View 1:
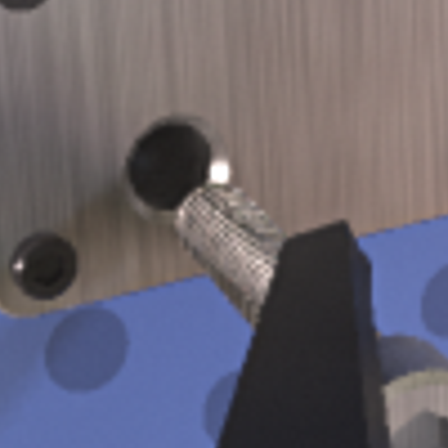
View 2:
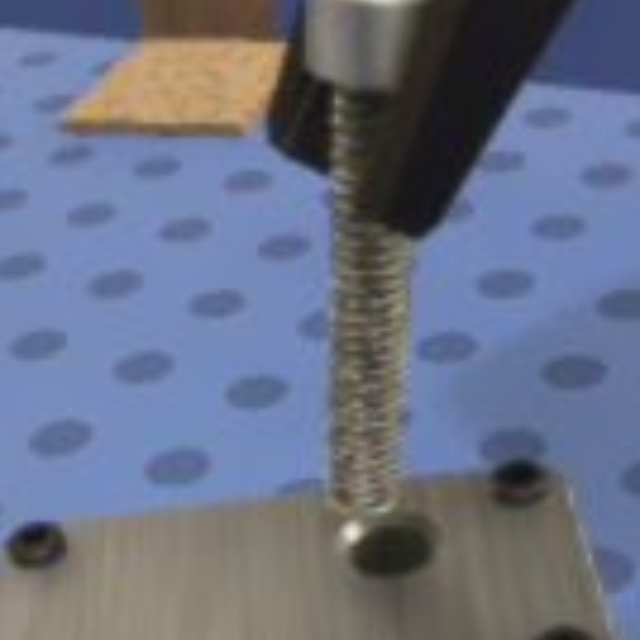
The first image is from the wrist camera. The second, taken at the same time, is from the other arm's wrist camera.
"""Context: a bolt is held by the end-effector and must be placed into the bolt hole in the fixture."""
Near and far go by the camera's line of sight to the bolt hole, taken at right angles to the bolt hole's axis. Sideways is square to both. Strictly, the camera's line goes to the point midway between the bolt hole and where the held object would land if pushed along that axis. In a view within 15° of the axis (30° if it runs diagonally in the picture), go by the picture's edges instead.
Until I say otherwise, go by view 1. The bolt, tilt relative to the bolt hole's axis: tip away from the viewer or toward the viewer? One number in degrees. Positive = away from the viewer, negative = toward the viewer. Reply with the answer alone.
+5
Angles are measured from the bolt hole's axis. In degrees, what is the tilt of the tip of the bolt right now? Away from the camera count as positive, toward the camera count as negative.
+5°
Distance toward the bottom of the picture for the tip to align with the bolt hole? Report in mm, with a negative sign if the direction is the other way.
-2
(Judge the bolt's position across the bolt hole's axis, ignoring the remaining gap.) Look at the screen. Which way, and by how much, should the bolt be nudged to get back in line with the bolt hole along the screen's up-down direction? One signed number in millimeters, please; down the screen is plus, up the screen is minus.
-2 mm
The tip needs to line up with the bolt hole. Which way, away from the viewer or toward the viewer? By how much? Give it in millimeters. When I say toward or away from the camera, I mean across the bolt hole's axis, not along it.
Toward, 5 mm
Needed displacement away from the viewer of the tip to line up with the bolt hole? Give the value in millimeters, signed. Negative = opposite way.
-5
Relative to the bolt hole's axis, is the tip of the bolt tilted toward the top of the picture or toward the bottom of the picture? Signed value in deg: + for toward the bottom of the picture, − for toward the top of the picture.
-8
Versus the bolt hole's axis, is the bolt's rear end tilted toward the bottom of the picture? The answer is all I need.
Yes
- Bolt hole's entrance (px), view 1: [176, 169]
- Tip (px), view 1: [213, 218]
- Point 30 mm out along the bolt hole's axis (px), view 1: [328, 256]
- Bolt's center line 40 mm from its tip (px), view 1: [372, 396]
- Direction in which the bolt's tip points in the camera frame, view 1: [-0.38, -0.25, 0.89]
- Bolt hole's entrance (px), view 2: [388, 543]
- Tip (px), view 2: [360, 497]
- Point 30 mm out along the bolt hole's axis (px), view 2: [358, 272]
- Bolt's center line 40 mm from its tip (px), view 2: [377, 94]
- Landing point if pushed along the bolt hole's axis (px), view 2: [363, 518]
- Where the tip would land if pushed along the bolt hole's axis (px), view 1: [201, 211]
